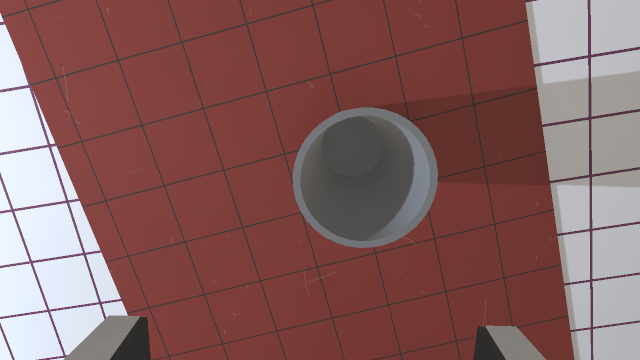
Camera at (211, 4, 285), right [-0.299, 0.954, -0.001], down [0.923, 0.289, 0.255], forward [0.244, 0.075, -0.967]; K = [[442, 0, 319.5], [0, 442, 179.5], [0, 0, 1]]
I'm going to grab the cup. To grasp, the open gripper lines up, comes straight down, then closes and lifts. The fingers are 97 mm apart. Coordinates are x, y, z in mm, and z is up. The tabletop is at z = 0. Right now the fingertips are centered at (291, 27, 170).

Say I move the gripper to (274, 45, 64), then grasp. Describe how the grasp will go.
It's held firmly, and lifts cleanly.

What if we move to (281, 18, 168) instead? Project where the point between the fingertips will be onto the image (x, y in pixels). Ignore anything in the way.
(295, 309)

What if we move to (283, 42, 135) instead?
(358, 282)
